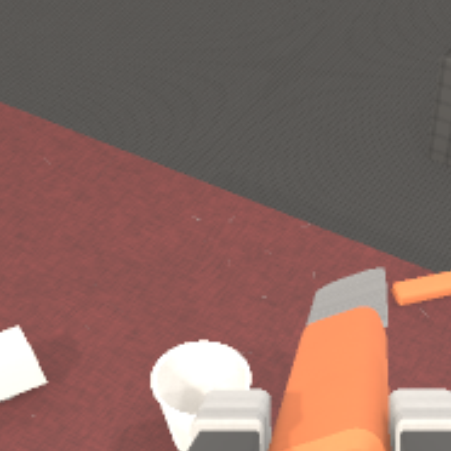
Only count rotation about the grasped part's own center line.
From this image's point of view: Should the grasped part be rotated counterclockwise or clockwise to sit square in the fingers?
clockwise

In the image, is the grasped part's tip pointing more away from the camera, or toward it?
away
